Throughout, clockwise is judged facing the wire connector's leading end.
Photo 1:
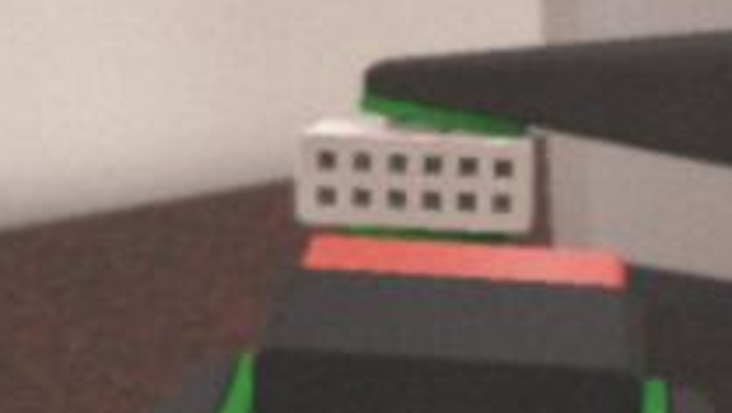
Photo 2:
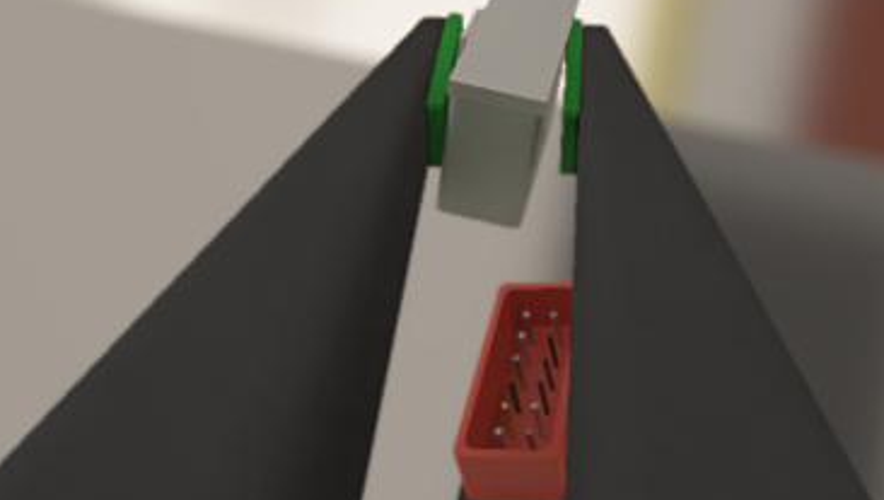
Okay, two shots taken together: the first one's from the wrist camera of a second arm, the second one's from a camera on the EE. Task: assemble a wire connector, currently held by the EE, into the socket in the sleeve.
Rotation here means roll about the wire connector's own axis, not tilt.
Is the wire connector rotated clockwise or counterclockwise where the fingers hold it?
counterclockwise
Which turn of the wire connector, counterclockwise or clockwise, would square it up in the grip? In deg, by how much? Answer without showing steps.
7° clockwise
